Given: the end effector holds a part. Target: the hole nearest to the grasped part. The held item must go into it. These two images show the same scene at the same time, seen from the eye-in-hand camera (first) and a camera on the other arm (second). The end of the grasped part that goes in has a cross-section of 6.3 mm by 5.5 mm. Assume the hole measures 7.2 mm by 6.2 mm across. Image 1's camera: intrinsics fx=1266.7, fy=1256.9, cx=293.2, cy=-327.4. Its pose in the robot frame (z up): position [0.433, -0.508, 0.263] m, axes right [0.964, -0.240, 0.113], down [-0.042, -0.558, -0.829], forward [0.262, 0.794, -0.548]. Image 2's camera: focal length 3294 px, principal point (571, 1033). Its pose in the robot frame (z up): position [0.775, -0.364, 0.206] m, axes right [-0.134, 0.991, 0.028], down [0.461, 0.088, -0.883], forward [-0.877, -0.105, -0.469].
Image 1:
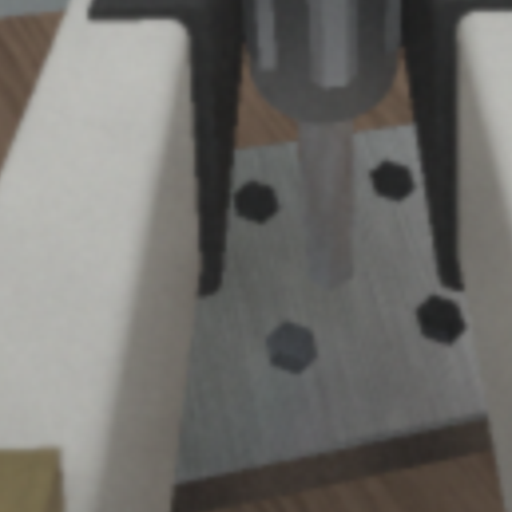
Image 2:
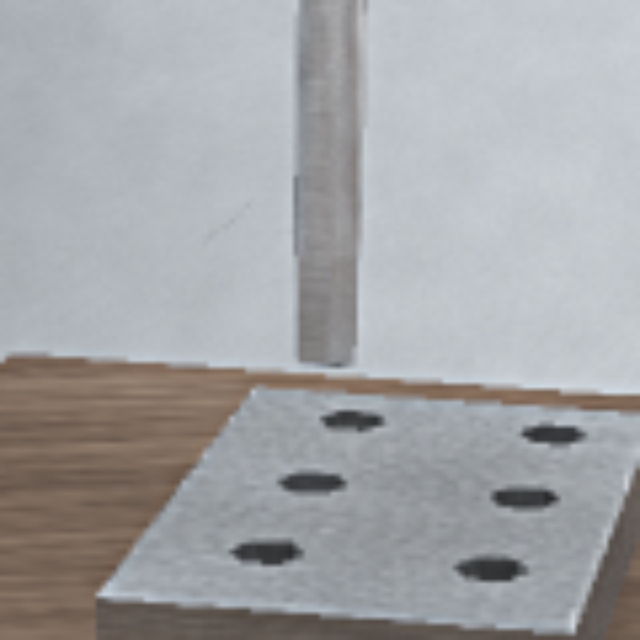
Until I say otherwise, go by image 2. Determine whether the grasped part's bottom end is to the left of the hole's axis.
no

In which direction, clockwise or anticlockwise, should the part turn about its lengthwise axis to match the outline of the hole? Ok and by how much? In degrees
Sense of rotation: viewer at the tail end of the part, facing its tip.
anticlockwise, 14 degrees

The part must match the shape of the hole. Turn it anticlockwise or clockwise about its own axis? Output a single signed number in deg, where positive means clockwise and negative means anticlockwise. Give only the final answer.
-14

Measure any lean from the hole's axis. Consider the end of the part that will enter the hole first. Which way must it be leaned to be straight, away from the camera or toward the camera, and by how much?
Away from the camera, 9°

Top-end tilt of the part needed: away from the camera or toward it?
The top end needs tilting 9° toward the camera.

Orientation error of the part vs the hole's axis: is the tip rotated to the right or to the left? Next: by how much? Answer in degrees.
left, 2 degrees

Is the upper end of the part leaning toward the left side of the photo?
No

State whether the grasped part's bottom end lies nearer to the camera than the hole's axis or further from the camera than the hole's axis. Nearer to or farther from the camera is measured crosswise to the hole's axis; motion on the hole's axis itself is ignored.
nearer

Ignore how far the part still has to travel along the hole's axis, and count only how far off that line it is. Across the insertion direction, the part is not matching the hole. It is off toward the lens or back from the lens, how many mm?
Toward the lens, 4 mm.
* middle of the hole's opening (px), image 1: (291, 347)
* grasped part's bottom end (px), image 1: (329, 268)
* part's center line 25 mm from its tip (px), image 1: (326, 150)
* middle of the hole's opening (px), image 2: (312, 482)
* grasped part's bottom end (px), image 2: (325, 363)
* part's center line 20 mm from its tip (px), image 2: (329, 145)
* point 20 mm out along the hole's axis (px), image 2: (310, 280)
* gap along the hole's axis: 13 mm
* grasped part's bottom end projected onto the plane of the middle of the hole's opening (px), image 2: (325, 497)
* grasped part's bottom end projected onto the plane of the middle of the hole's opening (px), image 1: (316, 325)

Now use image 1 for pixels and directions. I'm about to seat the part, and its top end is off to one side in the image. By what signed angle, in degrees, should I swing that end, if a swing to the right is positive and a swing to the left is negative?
8°

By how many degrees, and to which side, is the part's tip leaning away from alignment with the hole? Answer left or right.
8 degrees, right
